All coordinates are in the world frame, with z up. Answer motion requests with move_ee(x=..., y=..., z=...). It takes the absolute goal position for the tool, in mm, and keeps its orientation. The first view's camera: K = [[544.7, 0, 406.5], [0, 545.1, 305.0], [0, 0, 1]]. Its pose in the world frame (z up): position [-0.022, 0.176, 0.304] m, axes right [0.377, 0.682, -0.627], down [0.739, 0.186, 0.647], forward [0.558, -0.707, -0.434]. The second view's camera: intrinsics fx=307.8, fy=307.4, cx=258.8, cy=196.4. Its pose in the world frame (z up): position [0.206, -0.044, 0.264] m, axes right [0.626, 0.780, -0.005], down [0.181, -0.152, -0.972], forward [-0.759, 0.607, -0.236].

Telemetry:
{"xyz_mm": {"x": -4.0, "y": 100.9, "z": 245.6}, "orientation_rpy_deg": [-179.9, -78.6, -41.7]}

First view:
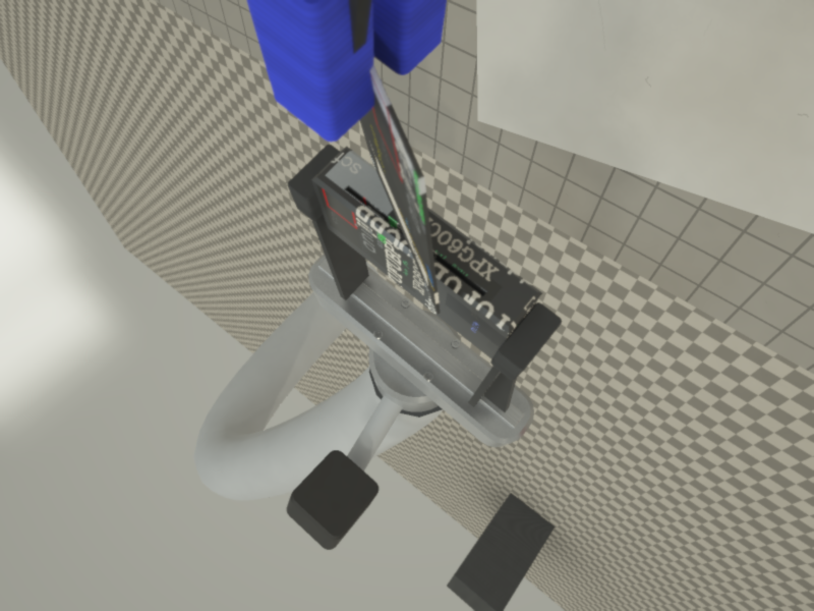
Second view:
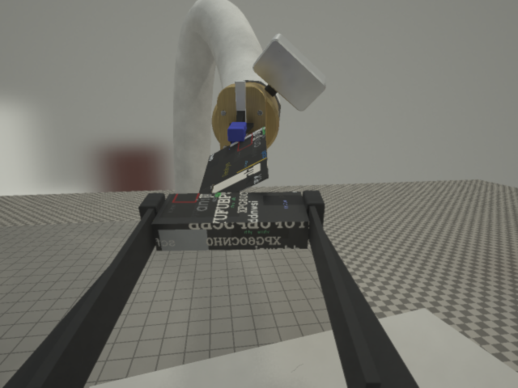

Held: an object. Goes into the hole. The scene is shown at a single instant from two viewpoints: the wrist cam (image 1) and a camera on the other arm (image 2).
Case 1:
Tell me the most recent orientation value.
[-179.9, -78.6, -41.7]
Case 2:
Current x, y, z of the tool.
{"x": -4.0, "y": 100.9, "z": 245.6}
